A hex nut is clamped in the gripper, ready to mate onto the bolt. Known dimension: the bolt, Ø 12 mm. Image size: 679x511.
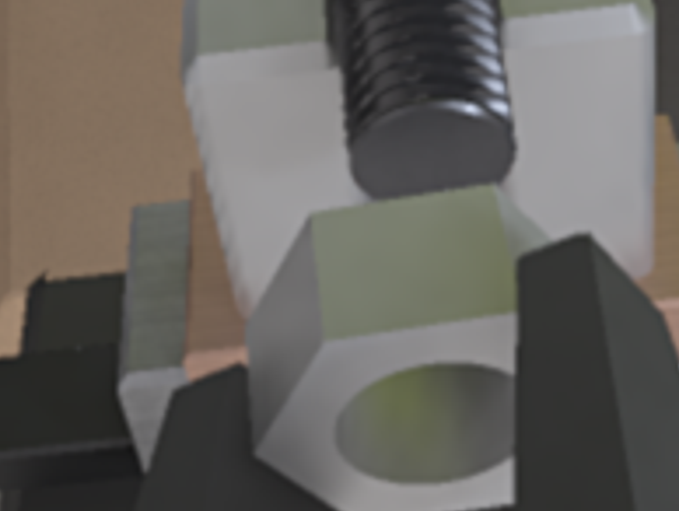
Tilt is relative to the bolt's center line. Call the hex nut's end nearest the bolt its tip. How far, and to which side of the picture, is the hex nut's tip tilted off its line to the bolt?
3° to the left
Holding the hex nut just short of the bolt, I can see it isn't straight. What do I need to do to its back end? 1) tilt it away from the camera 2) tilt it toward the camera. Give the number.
1
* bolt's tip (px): x=432, y=162
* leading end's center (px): x=415, y=296
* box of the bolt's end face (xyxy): [348, 104, 516, 215]
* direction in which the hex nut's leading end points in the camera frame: [-0.10, -0.72, 0.68]
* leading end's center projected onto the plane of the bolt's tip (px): x=402, y=164
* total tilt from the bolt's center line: 4°
